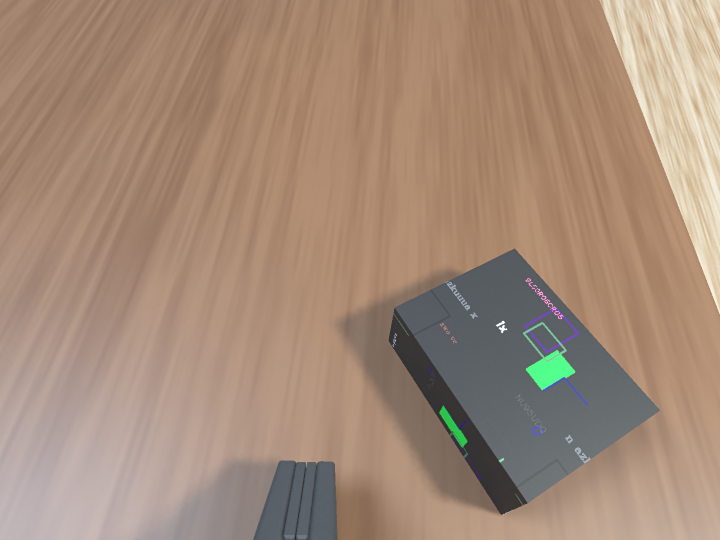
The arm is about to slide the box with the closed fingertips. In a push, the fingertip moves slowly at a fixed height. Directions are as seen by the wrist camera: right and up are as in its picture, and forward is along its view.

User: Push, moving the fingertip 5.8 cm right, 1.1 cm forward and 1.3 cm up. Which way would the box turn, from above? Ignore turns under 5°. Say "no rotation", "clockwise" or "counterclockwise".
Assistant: counterclockwise
